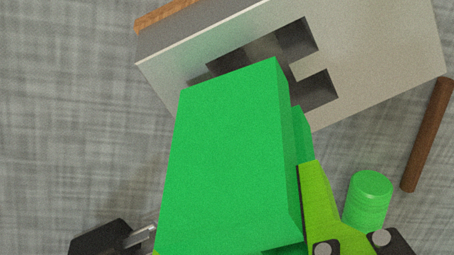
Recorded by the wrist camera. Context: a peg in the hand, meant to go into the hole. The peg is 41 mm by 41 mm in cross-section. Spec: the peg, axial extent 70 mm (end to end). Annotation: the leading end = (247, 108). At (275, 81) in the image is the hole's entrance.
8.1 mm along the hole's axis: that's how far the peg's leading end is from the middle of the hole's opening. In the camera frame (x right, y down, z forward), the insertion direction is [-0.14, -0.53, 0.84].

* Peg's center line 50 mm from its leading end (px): (248, 209)
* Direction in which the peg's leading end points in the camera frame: [0.00, -0.65, 0.76]
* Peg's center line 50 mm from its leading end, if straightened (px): (269, 194)
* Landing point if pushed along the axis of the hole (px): (245, 98)
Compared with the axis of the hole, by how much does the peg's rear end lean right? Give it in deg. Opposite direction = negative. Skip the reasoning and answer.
-10
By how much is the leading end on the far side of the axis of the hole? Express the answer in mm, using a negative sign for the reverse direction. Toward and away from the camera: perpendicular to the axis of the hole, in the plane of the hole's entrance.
+3.6
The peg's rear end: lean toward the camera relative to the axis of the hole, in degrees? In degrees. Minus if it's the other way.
-6
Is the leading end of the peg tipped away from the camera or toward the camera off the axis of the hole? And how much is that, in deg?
Toward, 6 degrees
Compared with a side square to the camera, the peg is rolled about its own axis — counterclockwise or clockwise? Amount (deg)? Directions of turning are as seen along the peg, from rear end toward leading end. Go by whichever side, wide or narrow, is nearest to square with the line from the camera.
Counterclockwise, 24 degrees
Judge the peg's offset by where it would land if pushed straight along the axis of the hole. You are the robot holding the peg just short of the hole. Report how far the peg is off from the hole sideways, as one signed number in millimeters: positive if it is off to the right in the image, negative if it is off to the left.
-14.5 mm
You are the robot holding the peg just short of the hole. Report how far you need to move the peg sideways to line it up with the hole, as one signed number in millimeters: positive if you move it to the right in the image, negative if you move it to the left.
+14.5 mm
